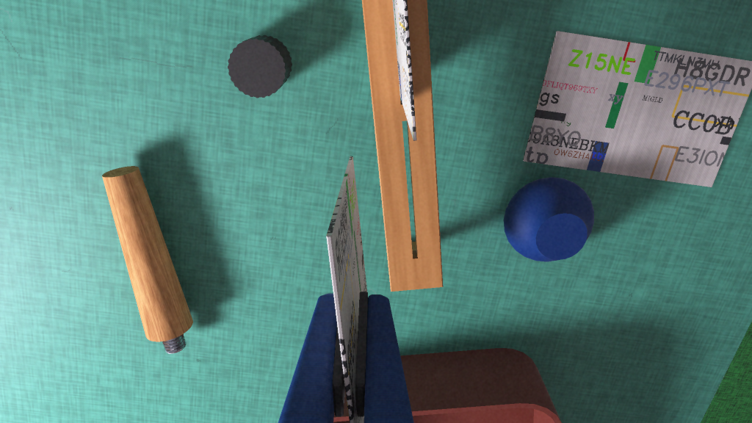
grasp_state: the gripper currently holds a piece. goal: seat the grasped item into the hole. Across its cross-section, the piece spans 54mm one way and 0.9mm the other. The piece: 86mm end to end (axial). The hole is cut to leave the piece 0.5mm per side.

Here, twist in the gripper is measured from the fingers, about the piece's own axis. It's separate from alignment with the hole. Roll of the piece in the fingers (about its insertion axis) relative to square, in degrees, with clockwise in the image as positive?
-6°
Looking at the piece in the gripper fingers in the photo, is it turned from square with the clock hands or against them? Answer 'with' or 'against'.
against
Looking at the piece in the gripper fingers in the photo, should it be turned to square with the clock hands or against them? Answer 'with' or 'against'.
with
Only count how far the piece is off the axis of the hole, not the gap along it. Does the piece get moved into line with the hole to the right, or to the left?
right
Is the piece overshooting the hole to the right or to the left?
left
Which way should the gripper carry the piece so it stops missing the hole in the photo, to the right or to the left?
It should carry it to the right.
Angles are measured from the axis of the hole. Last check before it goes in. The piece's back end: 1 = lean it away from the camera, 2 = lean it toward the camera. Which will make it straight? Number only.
1
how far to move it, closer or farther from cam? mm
closer, 4.0 mm
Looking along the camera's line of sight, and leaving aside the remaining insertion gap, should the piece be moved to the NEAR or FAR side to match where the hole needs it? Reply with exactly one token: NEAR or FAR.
NEAR
